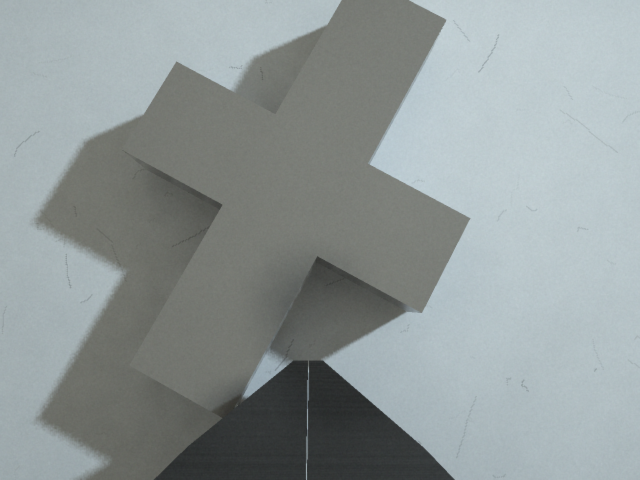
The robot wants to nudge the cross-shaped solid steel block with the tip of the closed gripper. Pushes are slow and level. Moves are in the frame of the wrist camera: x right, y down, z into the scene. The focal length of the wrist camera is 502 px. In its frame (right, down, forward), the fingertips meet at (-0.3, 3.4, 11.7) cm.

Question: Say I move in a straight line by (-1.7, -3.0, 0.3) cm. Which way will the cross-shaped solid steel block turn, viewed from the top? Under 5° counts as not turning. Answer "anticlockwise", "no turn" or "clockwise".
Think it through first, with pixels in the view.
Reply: The push goes from (308, 384) to (237, 257).
In the view, it goes mostly up.
The center of mass is at (296, 192).
The push's line passes left of the center of mass.
Pushing up, left of the center of mass, turns it clockwise.
Answer: clockwise

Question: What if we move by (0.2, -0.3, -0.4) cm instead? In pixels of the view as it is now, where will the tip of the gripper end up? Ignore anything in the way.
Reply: (317, 376)

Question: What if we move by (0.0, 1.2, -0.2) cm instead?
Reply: (307, 440)
